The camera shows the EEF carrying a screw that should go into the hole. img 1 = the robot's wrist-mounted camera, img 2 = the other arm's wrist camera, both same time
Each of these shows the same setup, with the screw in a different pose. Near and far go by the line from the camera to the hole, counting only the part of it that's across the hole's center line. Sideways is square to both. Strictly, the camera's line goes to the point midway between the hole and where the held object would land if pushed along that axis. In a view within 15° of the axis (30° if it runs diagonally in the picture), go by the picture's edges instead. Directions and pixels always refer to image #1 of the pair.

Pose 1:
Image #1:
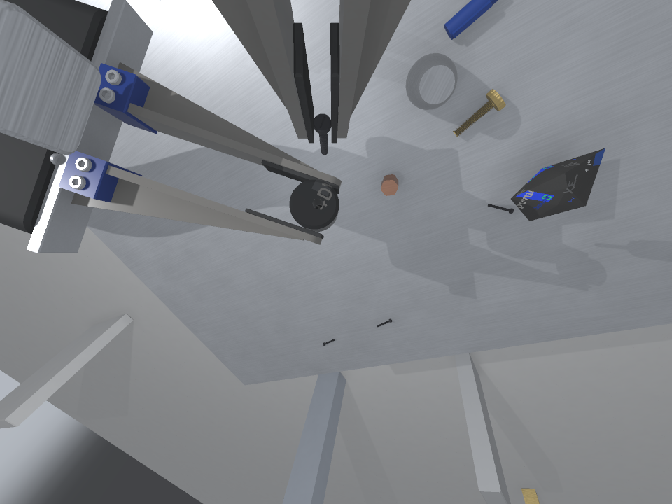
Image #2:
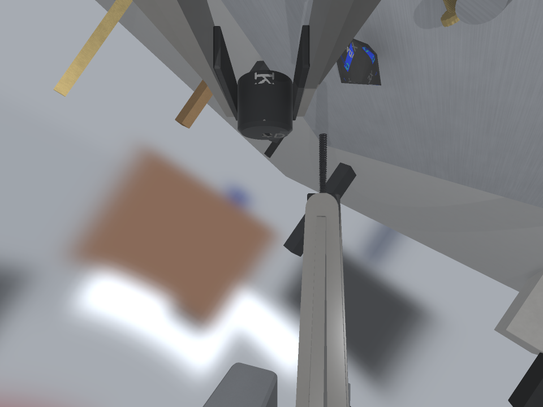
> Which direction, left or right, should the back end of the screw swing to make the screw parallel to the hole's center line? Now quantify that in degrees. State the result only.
0.0 degrees
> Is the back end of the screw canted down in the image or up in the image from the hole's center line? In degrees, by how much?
0.0 degrees
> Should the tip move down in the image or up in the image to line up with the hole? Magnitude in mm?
down, 21.0 mm
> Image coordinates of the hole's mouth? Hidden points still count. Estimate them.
(317, 203)
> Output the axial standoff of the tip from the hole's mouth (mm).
1.1 mm

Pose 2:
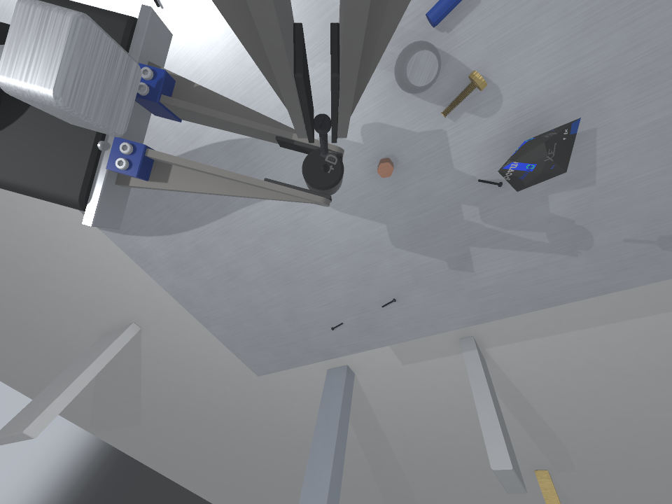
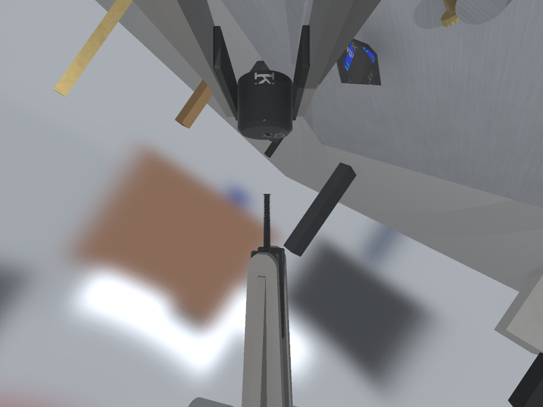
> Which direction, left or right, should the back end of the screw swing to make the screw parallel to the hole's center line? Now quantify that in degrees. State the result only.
0.0 degrees
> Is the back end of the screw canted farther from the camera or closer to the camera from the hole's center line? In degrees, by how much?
0.0 degrees
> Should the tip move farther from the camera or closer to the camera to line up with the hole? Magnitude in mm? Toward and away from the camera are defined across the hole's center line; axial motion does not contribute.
0.0 mm
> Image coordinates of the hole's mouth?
(325, 168)
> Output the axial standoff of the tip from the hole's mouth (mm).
22.9 mm

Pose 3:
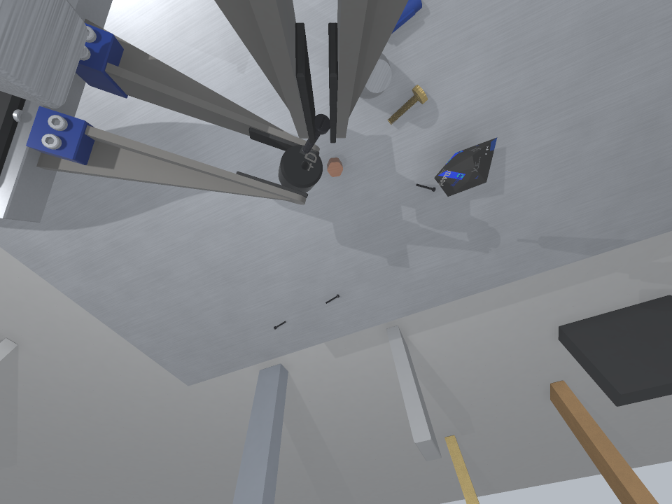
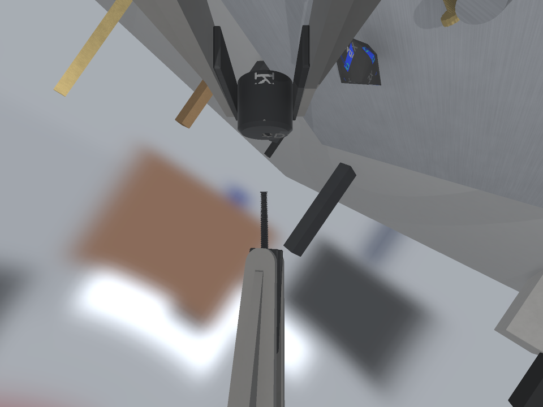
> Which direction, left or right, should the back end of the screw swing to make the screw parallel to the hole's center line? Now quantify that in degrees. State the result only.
left, 1.9 degrees
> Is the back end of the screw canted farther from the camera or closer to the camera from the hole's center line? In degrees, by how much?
farther, 1.1 degrees
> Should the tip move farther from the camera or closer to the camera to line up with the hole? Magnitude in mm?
farther, 1.7 mm
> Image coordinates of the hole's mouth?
(305, 165)
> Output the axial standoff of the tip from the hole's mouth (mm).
22.1 mm

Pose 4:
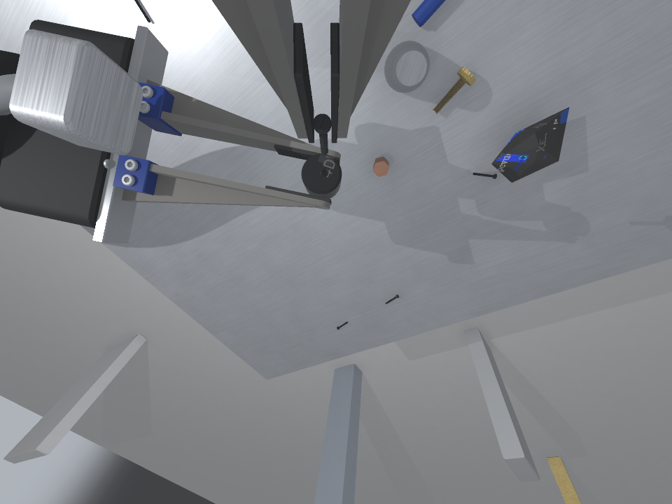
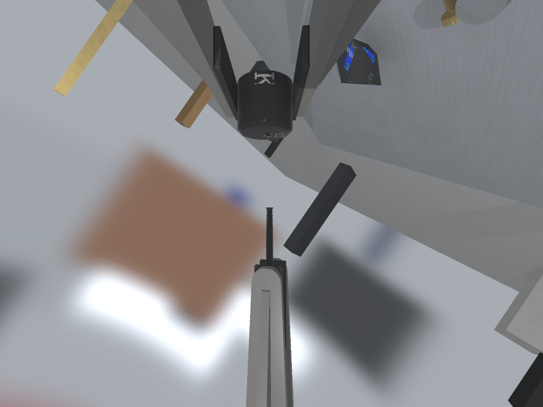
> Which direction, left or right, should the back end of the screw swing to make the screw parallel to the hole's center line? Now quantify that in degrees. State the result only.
0.0 degrees
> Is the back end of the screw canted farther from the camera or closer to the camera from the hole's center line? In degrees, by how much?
0.0 degrees
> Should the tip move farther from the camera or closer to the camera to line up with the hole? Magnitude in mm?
closer, 0.8 mm
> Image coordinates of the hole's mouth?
(324, 172)
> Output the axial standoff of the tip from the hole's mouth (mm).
28.2 mm

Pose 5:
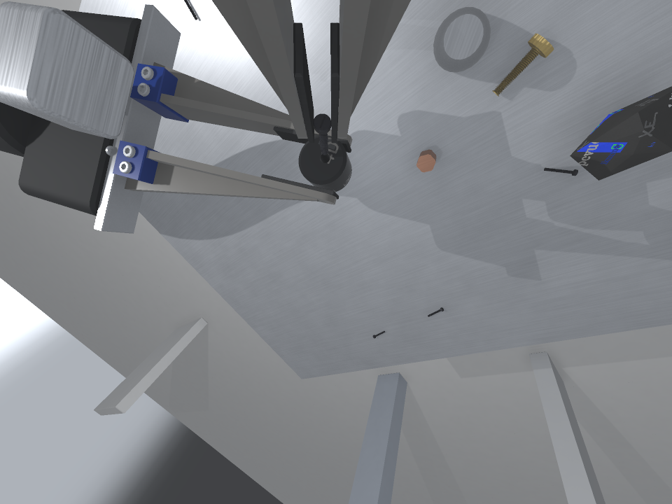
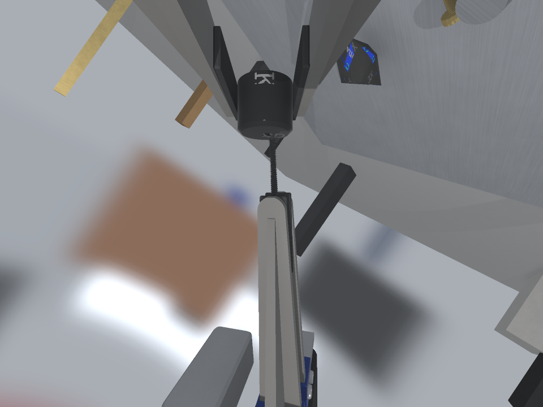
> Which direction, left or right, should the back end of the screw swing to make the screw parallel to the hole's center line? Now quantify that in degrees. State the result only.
left, 11.2 degrees
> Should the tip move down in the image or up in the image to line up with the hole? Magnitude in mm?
down, 2.1 mm
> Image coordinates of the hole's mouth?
(325, 158)
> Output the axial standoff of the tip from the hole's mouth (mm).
1.6 mm
